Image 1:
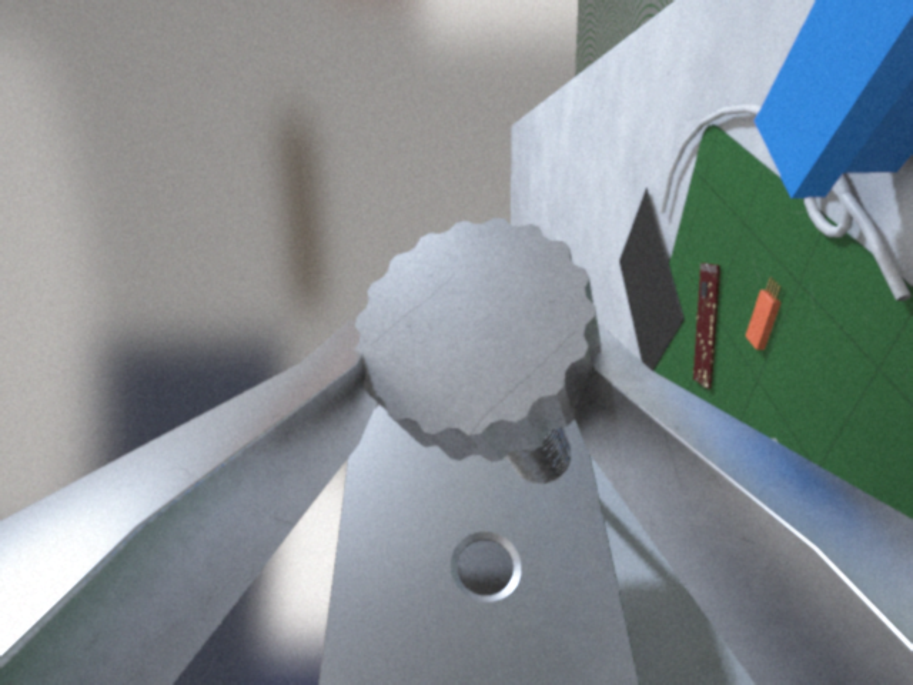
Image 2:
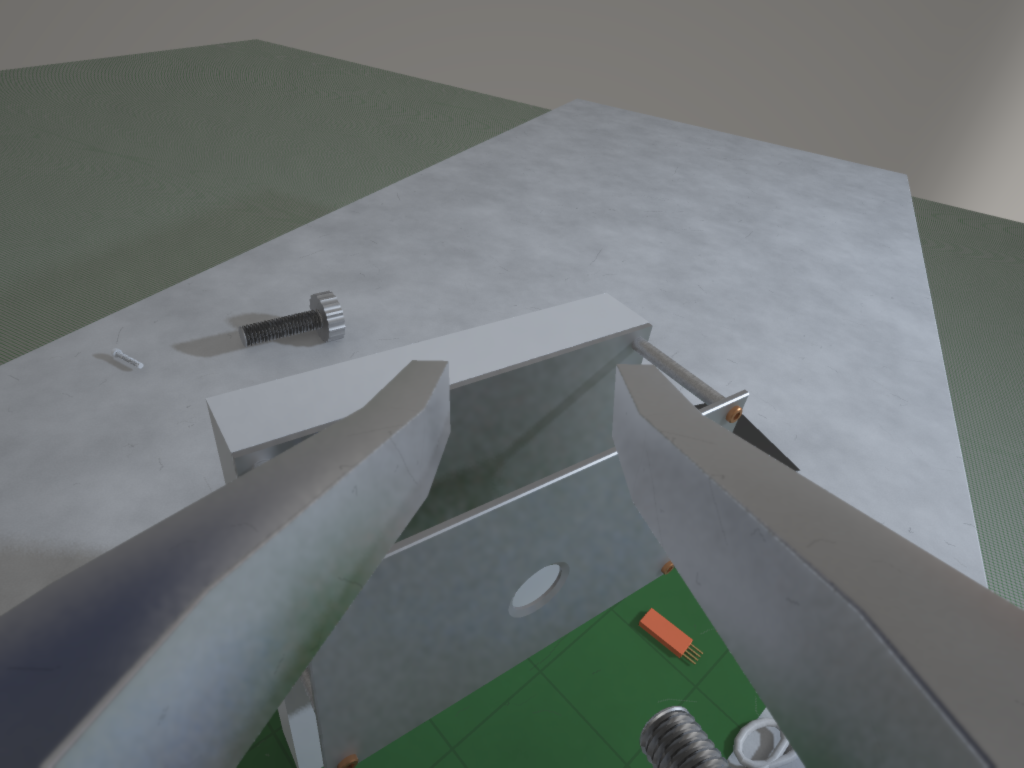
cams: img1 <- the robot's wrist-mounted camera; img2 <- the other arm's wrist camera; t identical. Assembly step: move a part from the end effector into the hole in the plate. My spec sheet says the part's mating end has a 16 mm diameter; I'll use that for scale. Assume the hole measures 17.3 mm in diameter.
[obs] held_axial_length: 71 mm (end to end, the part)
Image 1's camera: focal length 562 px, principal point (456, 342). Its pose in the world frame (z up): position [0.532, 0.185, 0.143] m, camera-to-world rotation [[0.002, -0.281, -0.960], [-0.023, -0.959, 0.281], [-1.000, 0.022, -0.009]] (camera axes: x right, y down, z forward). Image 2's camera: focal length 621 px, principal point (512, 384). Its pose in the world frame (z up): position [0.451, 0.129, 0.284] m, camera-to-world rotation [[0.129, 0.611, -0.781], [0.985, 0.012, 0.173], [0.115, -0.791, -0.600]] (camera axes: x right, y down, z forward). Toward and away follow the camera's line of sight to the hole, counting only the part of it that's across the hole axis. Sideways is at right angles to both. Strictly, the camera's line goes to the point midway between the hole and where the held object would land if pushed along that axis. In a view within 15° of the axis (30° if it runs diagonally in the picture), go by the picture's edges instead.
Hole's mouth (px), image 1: (485, 565)
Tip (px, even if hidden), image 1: (541, 454)
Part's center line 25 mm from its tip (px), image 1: (523, 420)
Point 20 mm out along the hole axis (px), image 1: (487, 535)
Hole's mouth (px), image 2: (539, 590)
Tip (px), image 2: (663, 728)
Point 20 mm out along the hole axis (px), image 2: (585, 647)
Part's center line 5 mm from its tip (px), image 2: (675, 744)
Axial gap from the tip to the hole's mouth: 43.2 mm
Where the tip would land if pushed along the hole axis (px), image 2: (561, 601)
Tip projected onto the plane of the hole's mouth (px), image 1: (527, 529)
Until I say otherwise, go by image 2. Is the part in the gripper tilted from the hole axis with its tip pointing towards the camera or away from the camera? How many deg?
21 degrees away
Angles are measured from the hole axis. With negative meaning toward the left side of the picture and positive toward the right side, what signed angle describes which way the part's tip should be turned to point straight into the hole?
-4°
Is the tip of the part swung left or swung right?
It's swung right.
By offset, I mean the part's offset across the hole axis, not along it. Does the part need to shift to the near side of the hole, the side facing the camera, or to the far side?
near
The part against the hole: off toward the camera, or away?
away
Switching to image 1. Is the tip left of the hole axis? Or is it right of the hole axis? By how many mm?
11.3 mm right
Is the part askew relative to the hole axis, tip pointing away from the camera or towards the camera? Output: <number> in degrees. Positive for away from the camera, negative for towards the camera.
17
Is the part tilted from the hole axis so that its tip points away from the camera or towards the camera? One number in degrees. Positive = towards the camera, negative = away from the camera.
-17
